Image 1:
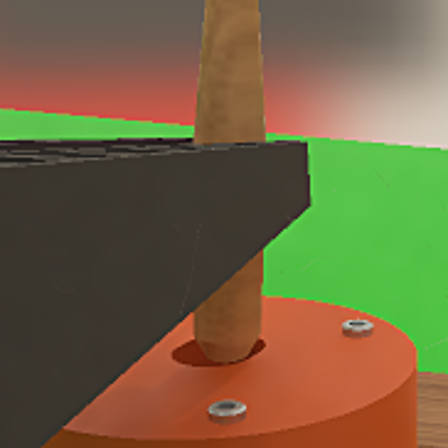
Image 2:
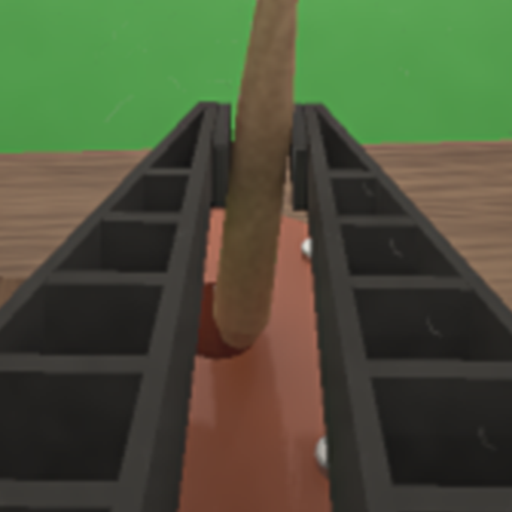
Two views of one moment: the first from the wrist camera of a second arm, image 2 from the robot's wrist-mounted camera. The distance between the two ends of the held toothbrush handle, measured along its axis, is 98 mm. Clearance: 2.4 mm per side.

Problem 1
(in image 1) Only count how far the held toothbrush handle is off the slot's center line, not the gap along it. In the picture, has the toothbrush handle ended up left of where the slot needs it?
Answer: No
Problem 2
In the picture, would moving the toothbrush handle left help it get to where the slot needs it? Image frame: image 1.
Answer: Yes
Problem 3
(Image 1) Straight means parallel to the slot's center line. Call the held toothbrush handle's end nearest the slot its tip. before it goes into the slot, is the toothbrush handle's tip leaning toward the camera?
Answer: yes
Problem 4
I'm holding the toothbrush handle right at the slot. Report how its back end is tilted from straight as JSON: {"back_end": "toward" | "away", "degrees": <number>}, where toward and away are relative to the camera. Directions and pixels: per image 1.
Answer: {"back_end": "away", "degrees": 1.8}
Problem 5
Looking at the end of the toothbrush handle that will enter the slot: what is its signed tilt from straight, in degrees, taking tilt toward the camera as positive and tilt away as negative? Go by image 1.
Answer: 1.8°
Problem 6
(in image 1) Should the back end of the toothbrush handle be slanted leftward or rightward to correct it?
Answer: It should be slanted leftward.
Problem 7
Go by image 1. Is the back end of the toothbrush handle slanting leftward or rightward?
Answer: It slants rightward.
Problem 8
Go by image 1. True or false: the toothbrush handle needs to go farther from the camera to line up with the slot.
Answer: True
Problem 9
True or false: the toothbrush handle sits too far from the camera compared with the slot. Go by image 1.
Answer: False
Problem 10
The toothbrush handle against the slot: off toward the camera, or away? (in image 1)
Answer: toward the camera
